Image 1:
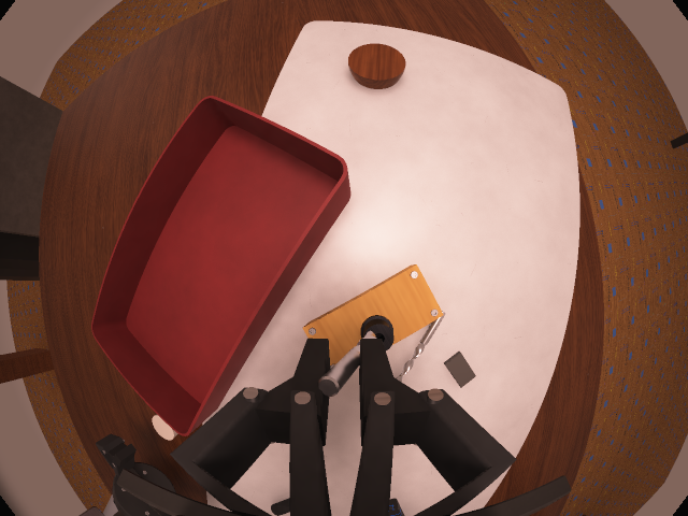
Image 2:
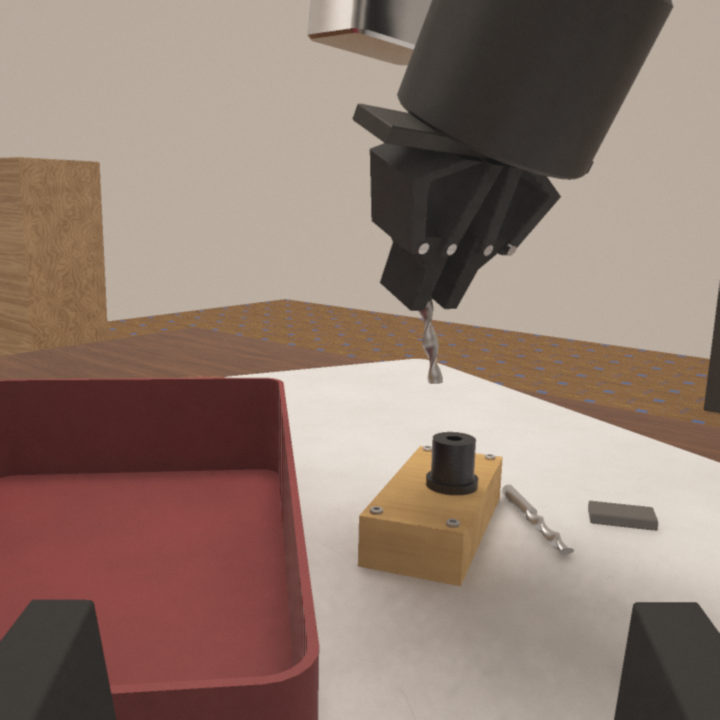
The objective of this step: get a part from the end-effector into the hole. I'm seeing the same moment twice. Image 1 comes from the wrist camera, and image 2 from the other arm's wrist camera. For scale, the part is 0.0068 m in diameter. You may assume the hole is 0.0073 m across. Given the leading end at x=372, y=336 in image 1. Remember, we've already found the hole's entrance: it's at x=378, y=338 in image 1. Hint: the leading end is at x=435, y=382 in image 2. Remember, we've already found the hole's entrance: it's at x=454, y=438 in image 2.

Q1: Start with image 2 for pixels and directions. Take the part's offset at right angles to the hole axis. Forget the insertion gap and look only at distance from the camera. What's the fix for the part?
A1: Move it toward the camera.
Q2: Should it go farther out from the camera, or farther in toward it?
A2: Farther in toward the camera, 1.5 mm.
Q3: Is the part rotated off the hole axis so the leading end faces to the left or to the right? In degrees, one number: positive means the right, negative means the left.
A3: 9
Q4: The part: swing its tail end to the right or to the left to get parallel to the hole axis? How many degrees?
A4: Right, 9 deg
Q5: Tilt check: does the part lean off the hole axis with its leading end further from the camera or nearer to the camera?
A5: Further
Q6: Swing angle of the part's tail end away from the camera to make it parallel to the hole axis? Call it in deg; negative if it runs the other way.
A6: 10
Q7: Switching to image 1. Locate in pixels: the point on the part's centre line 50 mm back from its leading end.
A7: x=345, y=368
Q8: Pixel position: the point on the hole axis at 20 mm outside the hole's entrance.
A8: x=381, y=347
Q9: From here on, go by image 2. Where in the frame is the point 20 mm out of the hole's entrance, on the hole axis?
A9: x=456, y=394
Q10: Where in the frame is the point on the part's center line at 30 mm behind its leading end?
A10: x=426, y=317
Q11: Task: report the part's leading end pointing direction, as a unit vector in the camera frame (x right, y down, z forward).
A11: [0.16, 0.92, 0.35]
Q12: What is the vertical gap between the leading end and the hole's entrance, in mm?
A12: 24.2 mm
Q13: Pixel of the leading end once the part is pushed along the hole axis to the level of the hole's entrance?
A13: x=433, y=436
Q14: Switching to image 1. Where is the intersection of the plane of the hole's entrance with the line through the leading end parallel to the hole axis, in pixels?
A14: x=371, y=326
